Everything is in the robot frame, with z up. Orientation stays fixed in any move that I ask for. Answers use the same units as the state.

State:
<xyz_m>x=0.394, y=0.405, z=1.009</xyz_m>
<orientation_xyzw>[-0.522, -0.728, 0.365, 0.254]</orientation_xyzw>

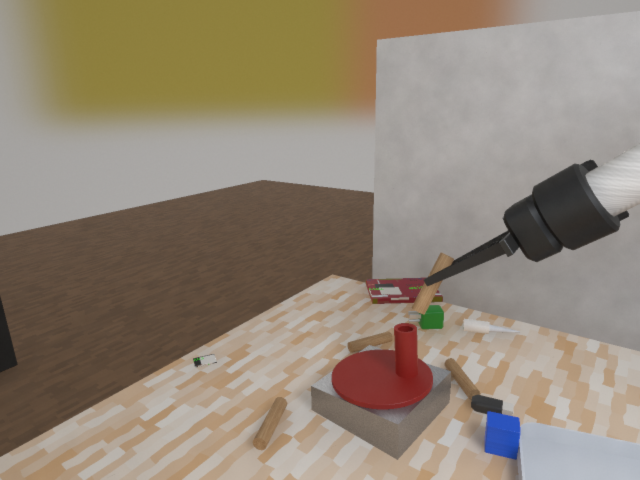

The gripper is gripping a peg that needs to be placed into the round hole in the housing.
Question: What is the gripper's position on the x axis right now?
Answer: 0.394
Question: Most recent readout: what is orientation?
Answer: [-0.522, -0.728, 0.365, 0.254]
